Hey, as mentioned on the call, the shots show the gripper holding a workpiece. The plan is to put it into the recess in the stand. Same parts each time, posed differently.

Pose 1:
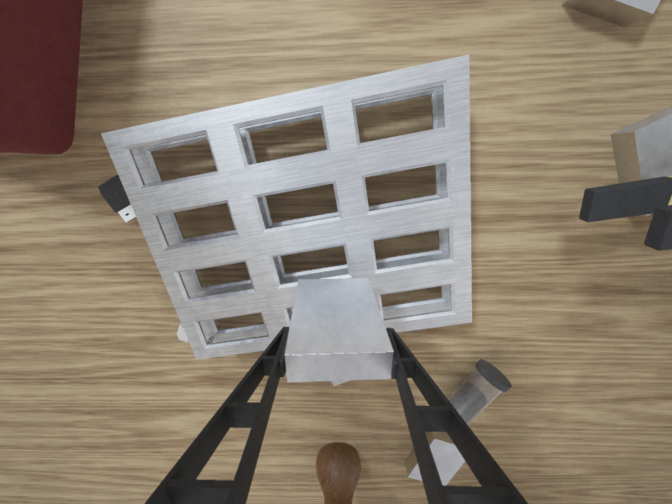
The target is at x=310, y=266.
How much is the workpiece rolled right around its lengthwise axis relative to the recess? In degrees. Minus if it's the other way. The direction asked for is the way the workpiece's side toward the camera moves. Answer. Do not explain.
10
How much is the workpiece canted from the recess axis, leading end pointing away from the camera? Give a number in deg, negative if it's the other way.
-3
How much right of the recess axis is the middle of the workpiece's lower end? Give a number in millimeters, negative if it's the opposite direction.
17.8
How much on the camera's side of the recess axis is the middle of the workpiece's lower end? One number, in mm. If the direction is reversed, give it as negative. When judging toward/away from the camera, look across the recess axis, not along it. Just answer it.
-5.4

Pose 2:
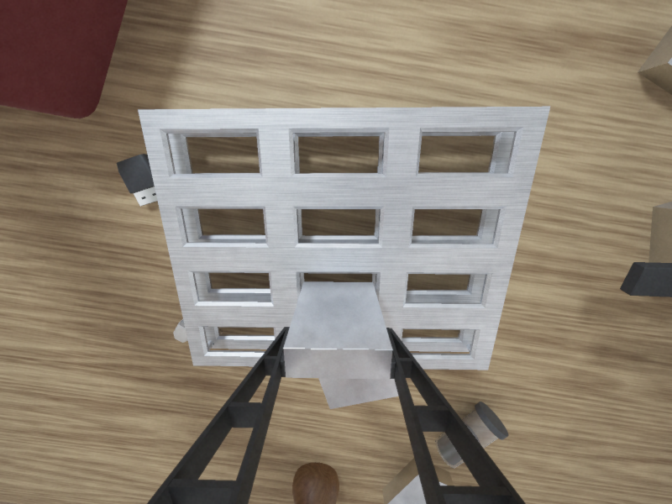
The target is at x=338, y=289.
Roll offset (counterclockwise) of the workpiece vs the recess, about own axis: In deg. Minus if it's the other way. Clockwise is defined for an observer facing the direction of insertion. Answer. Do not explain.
0
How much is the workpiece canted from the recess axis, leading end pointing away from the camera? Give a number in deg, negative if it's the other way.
0
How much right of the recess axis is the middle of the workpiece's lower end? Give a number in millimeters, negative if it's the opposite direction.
0.0
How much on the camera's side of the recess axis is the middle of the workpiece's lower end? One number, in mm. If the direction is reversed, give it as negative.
0.0

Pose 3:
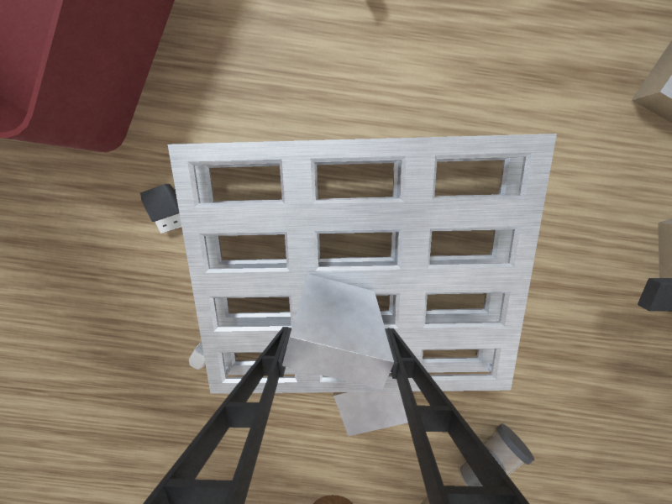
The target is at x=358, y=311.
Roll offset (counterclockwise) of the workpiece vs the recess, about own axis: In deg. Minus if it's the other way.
-17
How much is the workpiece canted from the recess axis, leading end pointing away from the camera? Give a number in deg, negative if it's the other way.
-4
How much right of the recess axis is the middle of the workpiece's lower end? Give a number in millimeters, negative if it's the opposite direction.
-12.1
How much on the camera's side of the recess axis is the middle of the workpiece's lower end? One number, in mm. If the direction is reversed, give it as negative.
16.4

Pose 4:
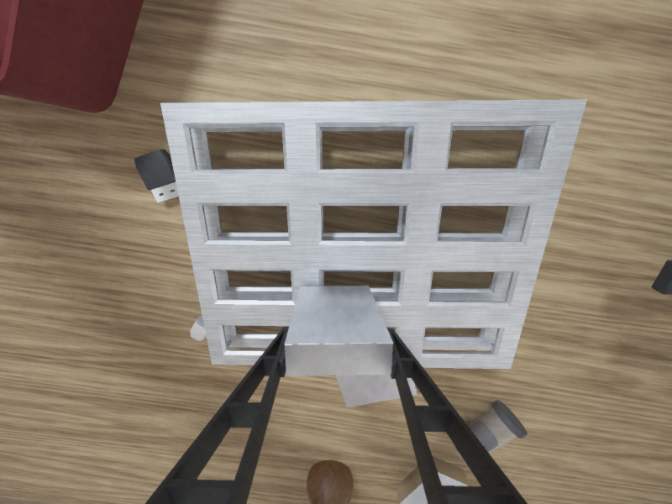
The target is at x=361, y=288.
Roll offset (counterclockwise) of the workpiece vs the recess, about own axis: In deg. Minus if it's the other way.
0
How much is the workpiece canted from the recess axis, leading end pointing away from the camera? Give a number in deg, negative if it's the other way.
5
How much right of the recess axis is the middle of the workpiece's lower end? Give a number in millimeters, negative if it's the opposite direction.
-18.2
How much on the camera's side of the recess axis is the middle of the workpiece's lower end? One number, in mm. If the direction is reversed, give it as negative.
-4.2

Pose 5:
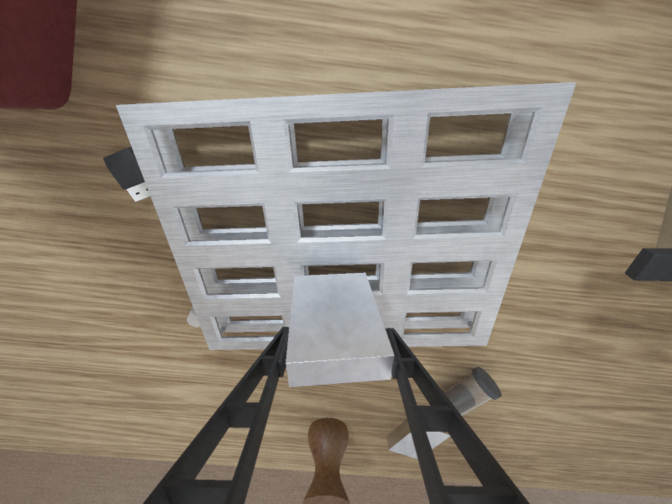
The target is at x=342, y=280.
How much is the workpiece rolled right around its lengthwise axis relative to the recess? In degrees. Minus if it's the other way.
2
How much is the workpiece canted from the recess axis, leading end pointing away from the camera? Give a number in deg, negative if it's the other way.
0
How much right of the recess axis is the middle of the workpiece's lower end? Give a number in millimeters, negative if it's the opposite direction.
-8.2
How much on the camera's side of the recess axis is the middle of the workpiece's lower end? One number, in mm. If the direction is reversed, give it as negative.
3.3

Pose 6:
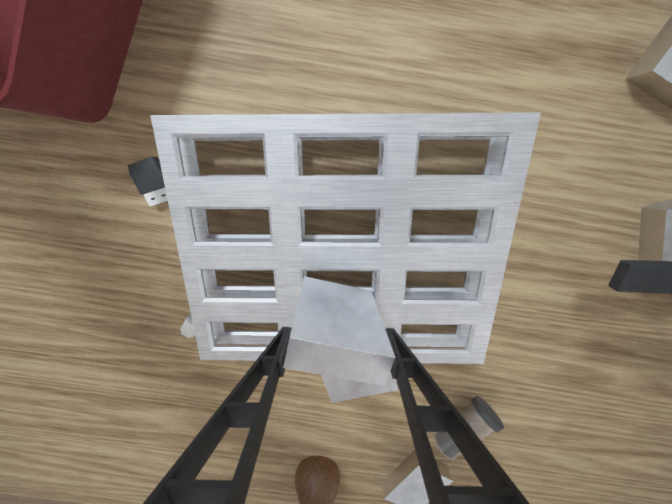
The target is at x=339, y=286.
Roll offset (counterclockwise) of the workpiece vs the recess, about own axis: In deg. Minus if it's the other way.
-13
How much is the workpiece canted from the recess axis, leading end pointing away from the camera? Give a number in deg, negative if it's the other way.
1
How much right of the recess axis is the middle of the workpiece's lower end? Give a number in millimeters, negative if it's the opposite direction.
-2.9
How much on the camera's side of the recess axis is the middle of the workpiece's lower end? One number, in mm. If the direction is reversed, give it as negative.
0.5

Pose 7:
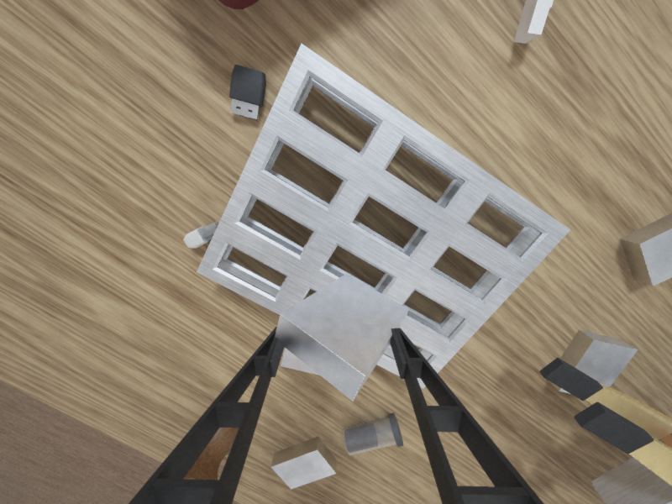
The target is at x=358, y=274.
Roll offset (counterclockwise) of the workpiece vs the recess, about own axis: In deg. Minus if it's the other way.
13
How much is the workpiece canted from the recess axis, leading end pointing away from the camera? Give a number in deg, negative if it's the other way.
11
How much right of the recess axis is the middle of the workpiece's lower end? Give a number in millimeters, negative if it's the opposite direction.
5.3
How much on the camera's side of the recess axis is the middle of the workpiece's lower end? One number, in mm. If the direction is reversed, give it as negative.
-2.7
